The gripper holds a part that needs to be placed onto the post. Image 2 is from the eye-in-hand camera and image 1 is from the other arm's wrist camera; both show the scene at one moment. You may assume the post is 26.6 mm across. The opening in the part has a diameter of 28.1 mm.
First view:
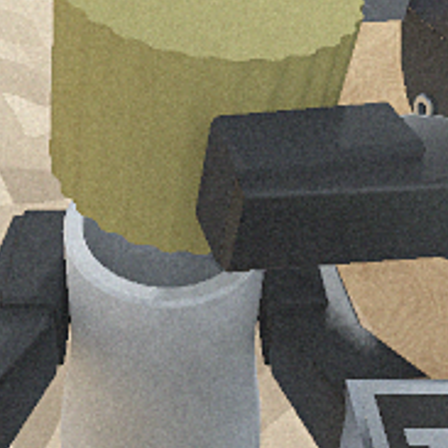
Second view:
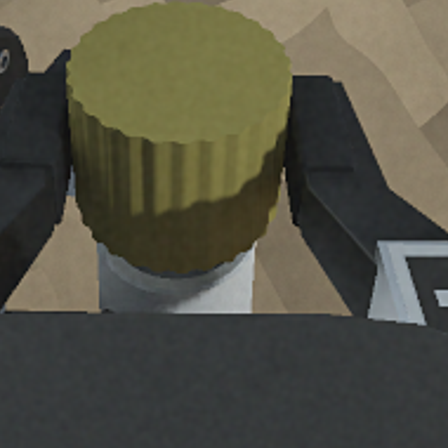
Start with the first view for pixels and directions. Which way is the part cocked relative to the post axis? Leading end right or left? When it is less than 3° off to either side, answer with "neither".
Left

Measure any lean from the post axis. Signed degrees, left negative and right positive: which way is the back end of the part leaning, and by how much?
+5.0°

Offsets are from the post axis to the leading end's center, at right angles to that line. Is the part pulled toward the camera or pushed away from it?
pushed

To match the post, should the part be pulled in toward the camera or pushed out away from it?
Pulled in

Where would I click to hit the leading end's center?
(182,155)

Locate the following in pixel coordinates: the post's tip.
(166,219)

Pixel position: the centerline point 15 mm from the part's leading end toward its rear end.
(198,51)

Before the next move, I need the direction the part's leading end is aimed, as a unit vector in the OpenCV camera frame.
[-0.11, 0.83, 0.55]

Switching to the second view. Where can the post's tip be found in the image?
(176,225)

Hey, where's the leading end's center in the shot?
(177,183)

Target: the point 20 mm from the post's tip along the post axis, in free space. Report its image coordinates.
(177,126)

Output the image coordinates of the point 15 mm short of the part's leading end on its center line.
(178,111)

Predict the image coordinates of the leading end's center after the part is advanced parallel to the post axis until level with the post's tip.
(177,234)

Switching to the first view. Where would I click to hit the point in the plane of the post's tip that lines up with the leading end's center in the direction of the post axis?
(180,216)

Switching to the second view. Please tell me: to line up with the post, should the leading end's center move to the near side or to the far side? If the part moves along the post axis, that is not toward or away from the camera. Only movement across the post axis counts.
Far side
